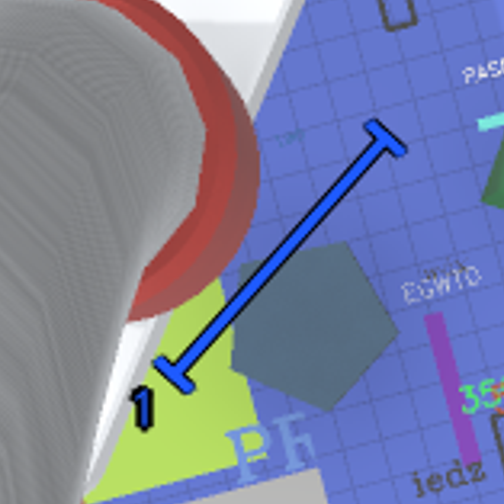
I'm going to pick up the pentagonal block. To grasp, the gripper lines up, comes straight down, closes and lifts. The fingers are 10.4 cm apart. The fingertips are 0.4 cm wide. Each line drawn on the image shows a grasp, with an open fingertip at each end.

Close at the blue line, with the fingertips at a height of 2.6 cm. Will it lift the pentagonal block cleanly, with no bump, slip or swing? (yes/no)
no
